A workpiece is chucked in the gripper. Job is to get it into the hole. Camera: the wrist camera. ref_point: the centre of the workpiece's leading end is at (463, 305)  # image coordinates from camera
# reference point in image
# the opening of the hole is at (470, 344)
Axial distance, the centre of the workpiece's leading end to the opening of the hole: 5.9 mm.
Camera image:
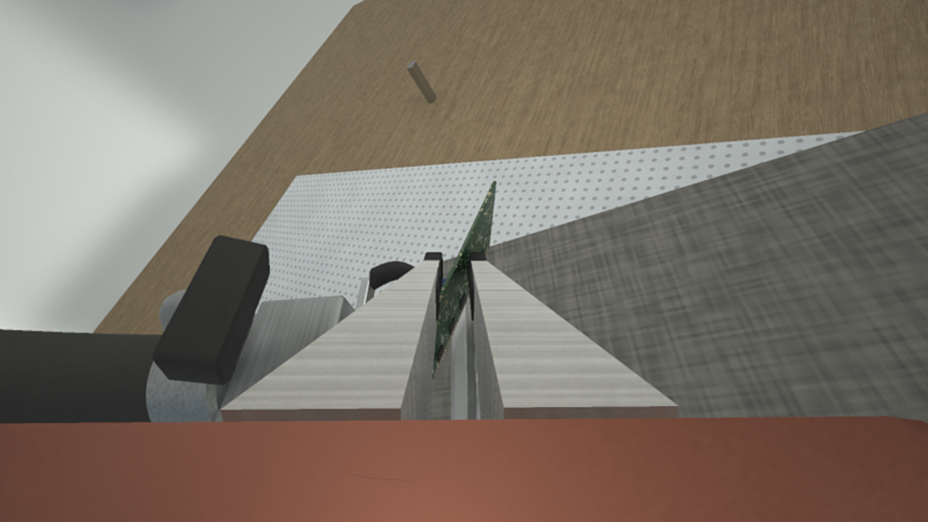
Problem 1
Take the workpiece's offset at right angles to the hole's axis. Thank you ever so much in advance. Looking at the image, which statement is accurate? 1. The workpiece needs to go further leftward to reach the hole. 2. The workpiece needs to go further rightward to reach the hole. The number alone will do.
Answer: 2
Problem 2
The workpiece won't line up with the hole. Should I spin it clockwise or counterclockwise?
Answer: Spin it 21° counterclockwise.
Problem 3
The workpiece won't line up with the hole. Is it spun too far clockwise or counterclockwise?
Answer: It's spun 21° too far clockwise.
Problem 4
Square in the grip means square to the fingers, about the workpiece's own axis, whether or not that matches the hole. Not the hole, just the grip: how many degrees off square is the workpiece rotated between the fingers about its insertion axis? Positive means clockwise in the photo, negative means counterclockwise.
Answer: 21°
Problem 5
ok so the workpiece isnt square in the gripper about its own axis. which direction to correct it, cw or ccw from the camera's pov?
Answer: ccw
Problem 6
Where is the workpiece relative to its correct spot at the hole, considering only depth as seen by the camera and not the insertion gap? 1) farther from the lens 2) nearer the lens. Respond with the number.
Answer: 1
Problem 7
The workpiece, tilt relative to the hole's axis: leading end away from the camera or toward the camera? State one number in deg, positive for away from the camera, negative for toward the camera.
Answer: 0
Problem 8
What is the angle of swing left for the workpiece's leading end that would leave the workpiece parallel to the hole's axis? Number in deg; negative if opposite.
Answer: 0
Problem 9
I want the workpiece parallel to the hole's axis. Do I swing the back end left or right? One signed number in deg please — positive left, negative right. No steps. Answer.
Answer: 0
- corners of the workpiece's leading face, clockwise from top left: (486, 248), (488, 249), (435, 376), (432, 374)
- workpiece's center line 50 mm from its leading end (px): (464, 245)
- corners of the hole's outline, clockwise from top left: (465, 274), (472, 274), (477, 437), (468, 437)
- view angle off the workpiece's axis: 29°
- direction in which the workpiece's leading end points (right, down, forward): [-0.01, 0.59, 0.81]
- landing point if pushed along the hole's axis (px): (463, 310)
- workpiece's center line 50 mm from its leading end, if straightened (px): (465, 245)
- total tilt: 0°
